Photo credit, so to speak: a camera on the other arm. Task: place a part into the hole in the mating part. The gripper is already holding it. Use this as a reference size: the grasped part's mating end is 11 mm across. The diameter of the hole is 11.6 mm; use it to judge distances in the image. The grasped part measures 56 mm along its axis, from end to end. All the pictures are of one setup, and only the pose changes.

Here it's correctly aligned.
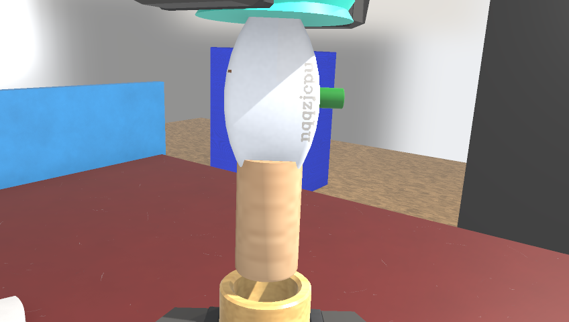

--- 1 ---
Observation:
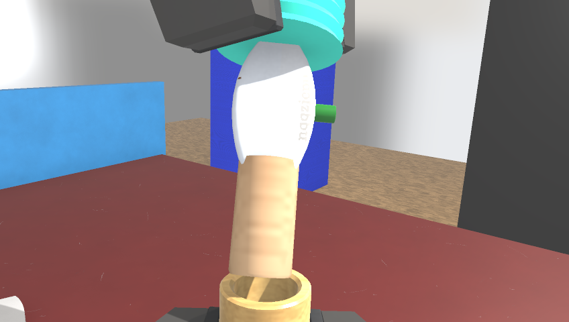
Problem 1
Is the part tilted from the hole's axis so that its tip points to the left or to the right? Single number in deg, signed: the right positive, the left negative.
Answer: -3

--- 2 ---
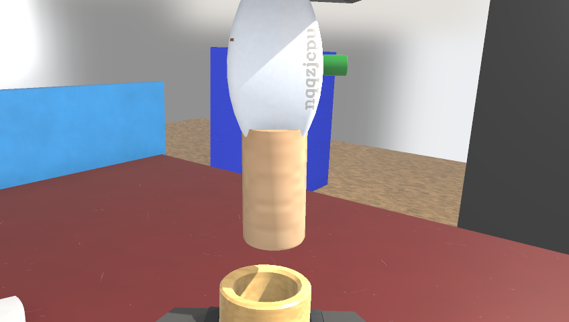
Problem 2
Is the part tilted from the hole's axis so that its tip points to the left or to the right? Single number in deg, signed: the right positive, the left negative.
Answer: +2

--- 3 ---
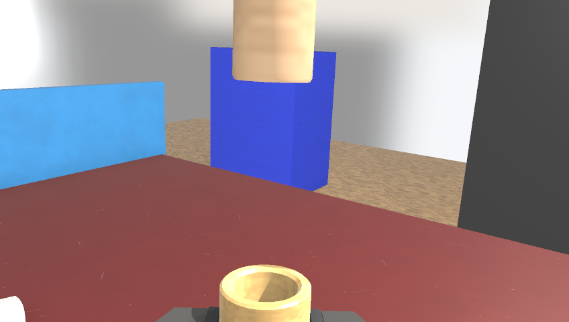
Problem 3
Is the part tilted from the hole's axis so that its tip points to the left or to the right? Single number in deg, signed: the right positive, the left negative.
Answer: 0

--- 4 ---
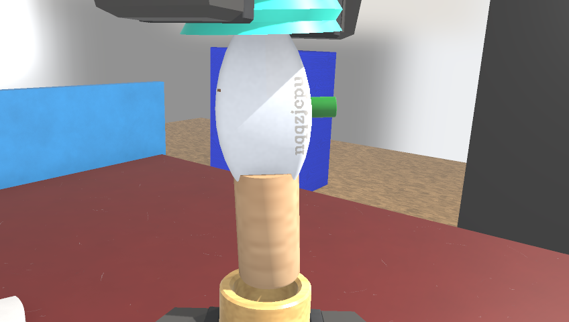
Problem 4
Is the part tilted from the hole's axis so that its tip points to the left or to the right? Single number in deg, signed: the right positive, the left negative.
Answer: +3
